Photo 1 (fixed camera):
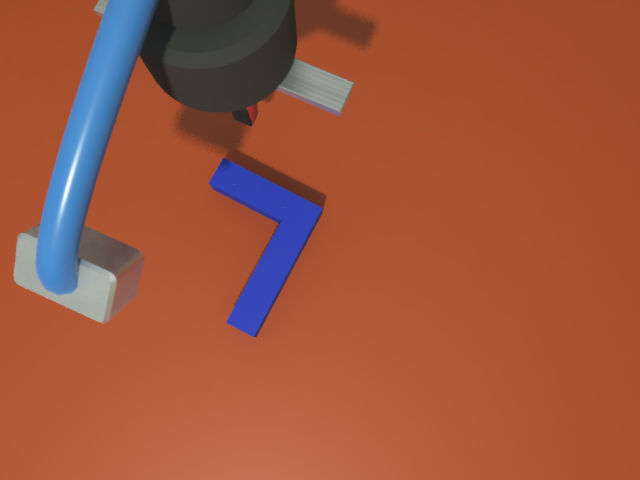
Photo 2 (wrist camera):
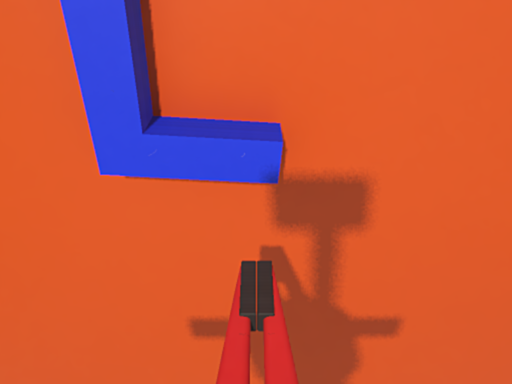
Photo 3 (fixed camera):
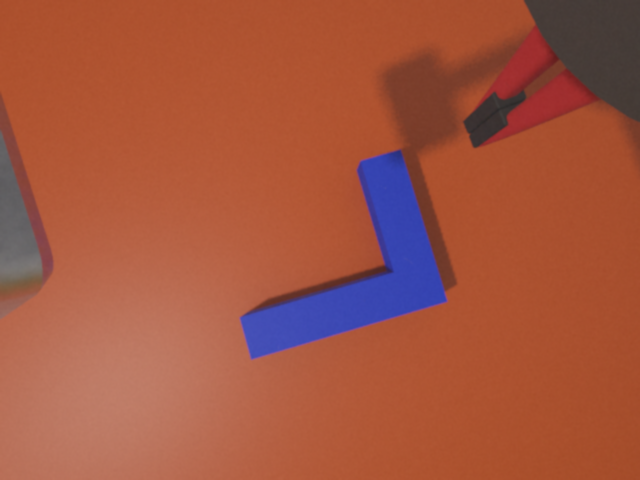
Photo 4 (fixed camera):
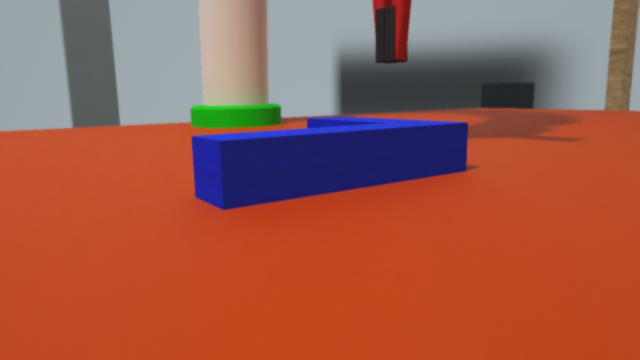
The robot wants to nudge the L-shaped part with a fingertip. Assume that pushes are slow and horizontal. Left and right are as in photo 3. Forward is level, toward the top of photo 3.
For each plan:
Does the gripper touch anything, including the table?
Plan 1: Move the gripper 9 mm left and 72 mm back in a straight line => No.
